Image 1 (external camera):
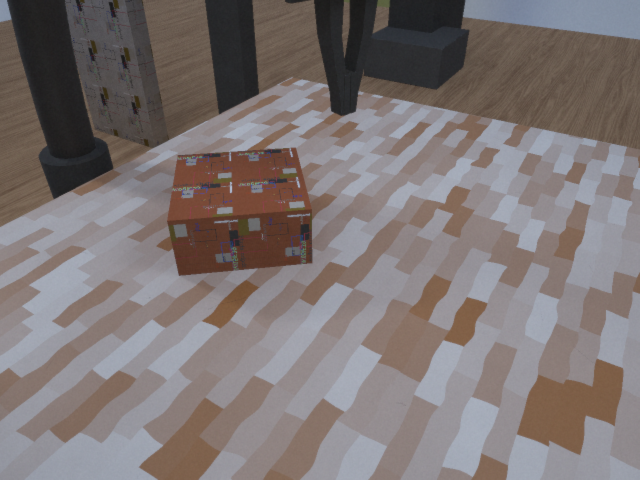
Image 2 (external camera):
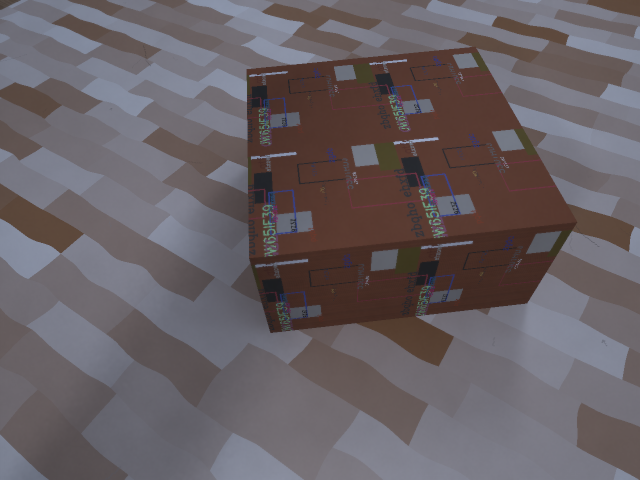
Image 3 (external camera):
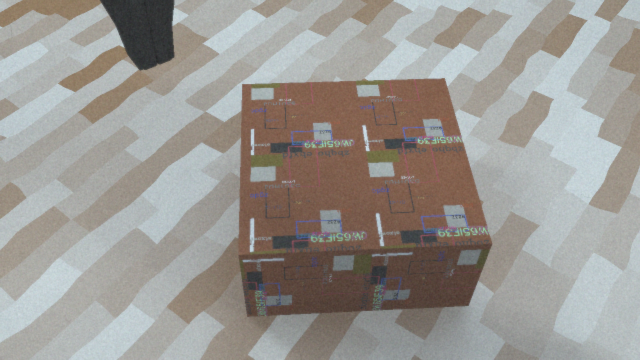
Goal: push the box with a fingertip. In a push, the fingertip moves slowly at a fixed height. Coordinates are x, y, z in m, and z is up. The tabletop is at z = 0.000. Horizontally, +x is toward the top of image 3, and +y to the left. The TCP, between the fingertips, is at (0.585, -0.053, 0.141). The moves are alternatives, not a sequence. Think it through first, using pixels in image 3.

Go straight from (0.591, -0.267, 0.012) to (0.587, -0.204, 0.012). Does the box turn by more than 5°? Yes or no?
Center of mass: (351, 191)
Path: (502, 205) to (410, 209)
The line of the push goes through the center of mass.
That leaves almost no lever to turn it.
Answer: No

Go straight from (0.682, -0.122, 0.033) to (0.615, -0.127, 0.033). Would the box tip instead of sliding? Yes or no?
Center of mass: (351, 191)
Path: (293, 89) to (296, 156)
The push is 0.033 m up, and the edge of the base is 0.073 m past the center of mass.
Tipping takes table friction over about 2.2, and most tables have less.
Answer: No

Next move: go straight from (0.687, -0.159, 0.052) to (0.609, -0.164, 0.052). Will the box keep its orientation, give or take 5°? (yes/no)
Center of mass: (351, 191)
Path: (342, 67) to (353, 144)
Looking along the push, its line passes 0.003 m left of the center of mass.
That leaves almost no lever to turn it.
Answer: yes

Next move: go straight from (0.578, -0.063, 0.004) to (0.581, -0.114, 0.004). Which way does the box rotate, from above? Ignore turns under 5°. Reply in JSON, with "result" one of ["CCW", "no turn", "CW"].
Center of mass: (351, 191)
Path: (202, 224) to (278, 221)
The line of the push goes through the center of mass.
That leaves almost no lever to turn it.
Answer: {"result": "no turn"}

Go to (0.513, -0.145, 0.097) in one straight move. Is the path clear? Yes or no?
Path of the gripper's tip: (150, 55) to (327, 219)
Height above the table: 0.141 m to 0.097 m
Nothing is in the way.
Answer: Yes
